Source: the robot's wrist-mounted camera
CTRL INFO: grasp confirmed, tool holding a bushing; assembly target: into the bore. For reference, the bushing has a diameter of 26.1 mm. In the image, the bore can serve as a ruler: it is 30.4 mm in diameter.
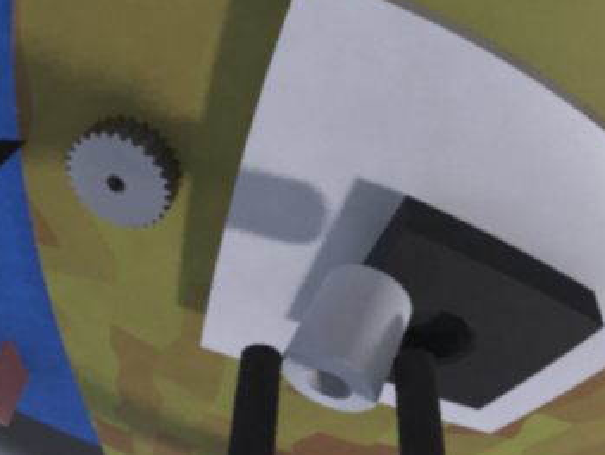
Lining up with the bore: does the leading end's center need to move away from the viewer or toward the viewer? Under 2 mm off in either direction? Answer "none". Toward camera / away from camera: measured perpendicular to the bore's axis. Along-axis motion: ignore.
away
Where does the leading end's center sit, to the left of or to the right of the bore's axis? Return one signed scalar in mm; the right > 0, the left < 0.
-20.6
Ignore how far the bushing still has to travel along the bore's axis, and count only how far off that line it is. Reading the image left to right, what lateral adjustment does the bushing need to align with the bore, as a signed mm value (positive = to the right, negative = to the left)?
+20.6 mm
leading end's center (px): (366, 299)
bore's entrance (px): (429, 341)
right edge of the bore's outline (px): (471, 343)
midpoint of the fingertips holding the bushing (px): (338, 355)
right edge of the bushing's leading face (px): (411, 310)
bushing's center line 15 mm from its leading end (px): (348, 340)
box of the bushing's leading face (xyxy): [324, 264, 410, 330]
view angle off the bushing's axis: 51 deg
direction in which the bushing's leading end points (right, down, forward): [0.38, -0.75, 0.54]
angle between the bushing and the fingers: 21 deg
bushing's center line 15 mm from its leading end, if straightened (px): (361, 343)
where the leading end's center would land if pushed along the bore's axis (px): (369, 274)
